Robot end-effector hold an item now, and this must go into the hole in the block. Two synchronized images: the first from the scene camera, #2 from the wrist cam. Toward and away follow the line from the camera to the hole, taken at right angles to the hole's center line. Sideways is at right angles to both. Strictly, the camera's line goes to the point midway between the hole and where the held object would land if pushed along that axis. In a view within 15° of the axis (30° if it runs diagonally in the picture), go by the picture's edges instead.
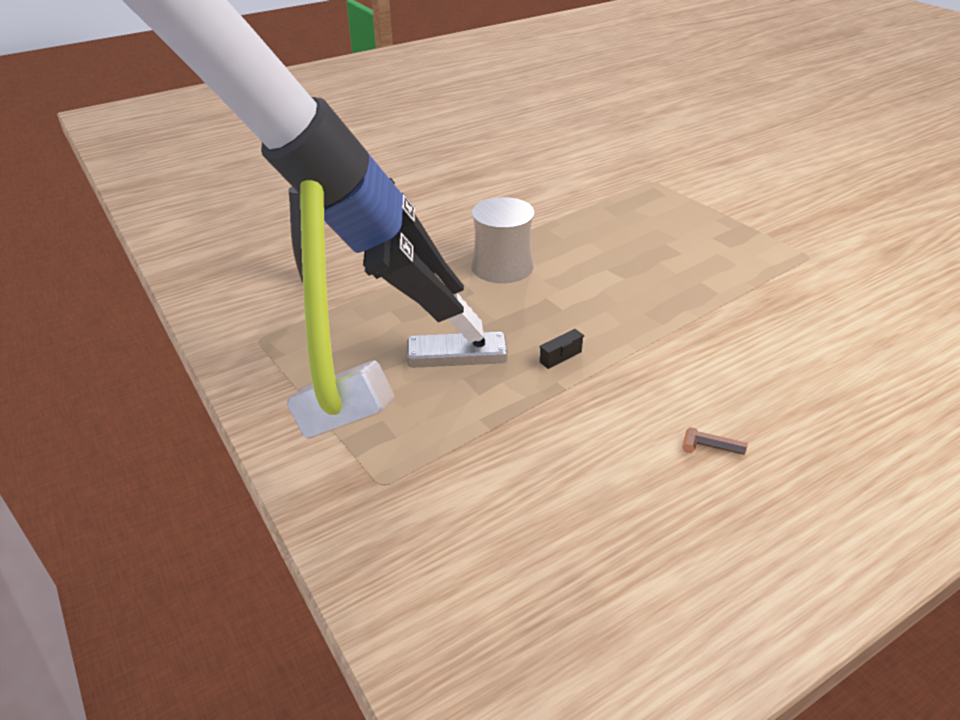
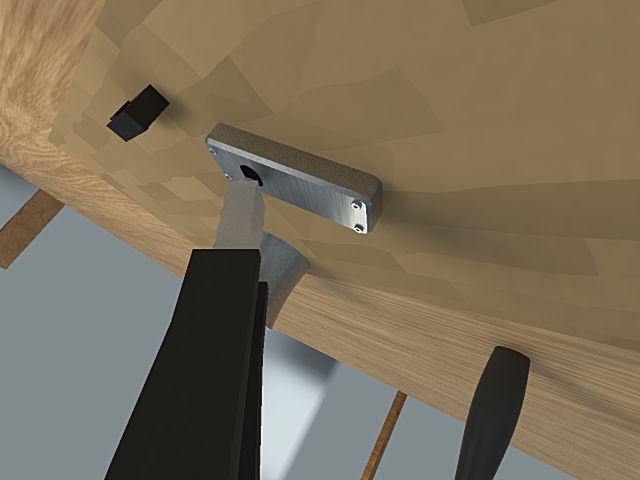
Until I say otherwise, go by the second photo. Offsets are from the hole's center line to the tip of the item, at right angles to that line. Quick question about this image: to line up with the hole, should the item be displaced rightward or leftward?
It should be displaced leftward.

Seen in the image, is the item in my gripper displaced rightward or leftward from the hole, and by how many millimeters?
Rightward, 2 mm

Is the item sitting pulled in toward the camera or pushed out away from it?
Pushed out away from the camera, 3 mm.

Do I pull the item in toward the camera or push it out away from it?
Pull it in toward the camera, 3 mm.

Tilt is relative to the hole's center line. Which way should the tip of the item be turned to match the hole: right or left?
Right

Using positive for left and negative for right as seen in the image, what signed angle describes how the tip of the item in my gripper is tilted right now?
18°

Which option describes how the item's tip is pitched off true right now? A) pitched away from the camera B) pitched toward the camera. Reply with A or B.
A

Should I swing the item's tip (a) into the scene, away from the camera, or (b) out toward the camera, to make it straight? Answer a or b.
b
